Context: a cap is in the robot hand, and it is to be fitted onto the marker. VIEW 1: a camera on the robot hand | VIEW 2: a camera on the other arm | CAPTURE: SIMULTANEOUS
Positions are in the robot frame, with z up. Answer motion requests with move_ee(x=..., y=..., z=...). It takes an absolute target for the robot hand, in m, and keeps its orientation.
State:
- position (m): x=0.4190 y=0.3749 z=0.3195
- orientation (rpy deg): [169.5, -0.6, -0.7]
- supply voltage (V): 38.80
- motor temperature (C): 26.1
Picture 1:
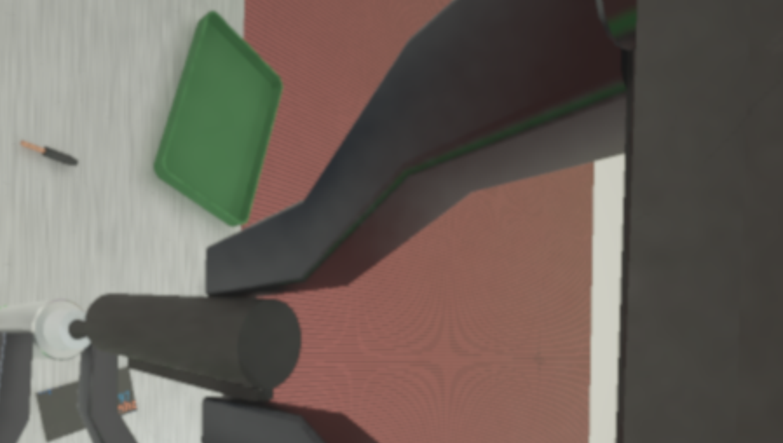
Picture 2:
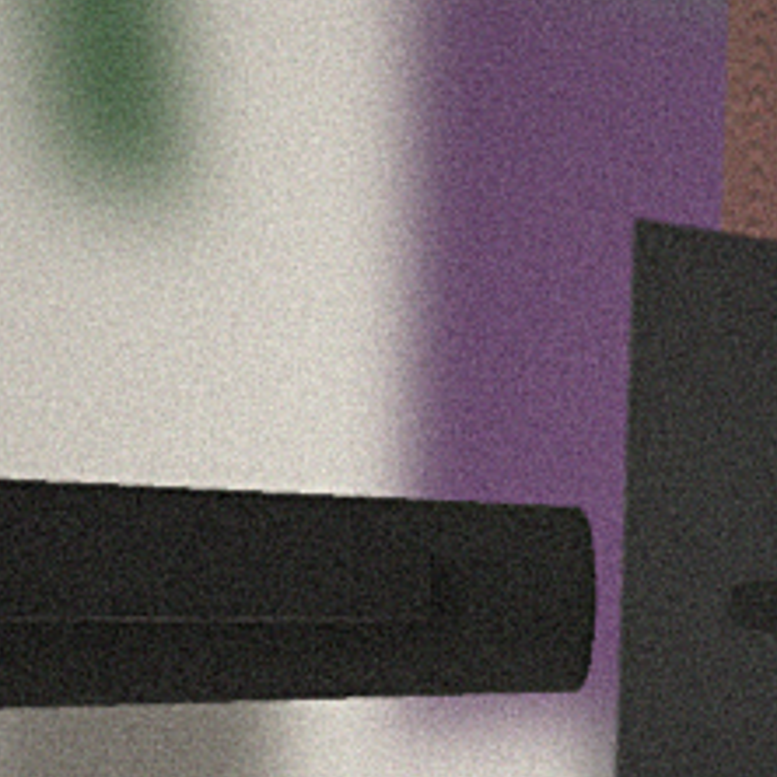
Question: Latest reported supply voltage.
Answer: 38.80 V

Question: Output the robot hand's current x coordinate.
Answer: 0.4190

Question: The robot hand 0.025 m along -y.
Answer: move_ee(x=0.4190, y=0.3499, z=0.3195)
